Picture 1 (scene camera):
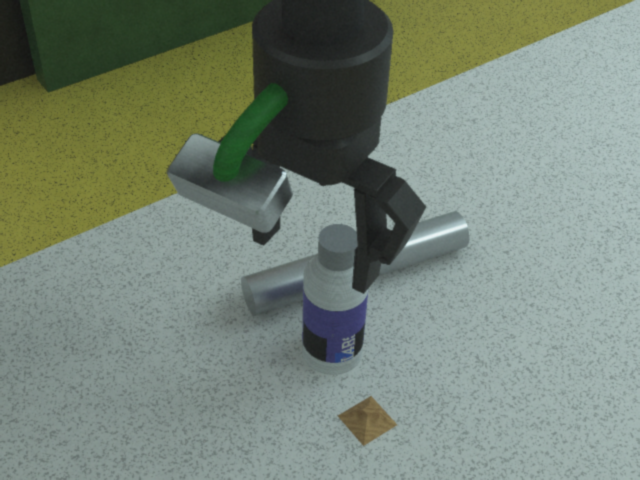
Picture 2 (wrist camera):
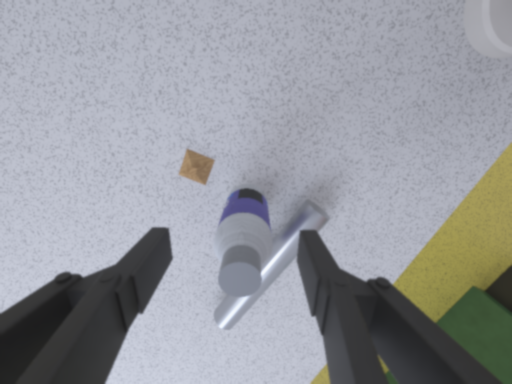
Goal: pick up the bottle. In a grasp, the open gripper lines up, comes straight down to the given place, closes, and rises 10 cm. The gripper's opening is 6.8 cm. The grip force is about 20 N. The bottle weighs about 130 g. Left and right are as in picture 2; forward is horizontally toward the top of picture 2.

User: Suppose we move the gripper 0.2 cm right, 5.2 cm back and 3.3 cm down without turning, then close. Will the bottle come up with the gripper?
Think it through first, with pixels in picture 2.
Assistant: Open fingertips: (198, 277) and (288, 278)
Their height above the table: 10.2 cm
Way in: clear.
The fingers overlap it by 2.2 cm from their tips.
They meet a corner or a slope.
That's too steep for friction to hold.
Answer: No.

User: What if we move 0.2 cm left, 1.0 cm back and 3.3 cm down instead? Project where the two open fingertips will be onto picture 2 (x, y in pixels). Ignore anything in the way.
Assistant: (187, 228) and (285, 230)

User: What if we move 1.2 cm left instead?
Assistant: (149, 243) and (276, 245)

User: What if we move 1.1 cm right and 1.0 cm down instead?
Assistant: (195, 233) and (313, 235)

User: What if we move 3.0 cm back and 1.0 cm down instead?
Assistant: (183, 275) and (291, 276)
